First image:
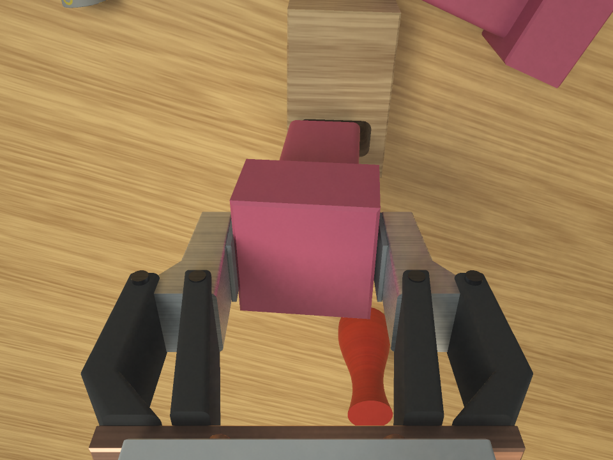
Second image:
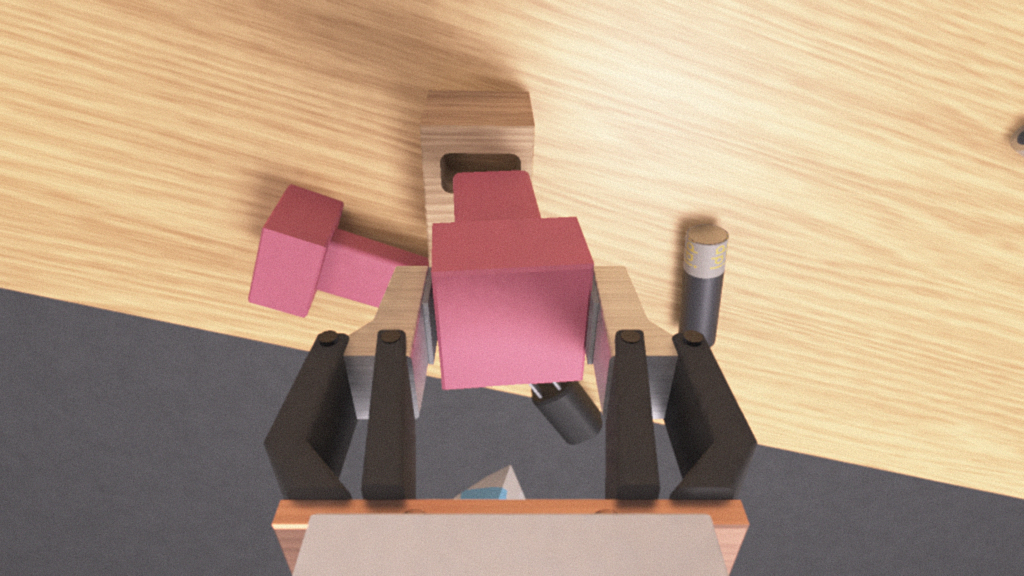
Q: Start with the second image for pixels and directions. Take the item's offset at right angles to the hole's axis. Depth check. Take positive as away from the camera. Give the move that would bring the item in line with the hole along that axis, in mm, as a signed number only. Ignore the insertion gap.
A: -3.4
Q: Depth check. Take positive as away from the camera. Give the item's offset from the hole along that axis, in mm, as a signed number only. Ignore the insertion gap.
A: +3.4
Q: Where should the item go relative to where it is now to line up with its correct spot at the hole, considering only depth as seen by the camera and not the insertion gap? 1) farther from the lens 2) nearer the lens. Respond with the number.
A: 2
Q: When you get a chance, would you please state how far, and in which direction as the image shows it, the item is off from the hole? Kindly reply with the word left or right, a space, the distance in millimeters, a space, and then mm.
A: right 4.6 mm
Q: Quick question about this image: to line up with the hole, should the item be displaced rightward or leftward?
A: It should be displaced leftward.
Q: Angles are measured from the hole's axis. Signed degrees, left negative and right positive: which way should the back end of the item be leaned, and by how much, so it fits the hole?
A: -4°
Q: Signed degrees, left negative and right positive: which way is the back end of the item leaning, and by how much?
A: +4°
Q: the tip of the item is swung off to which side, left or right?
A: left
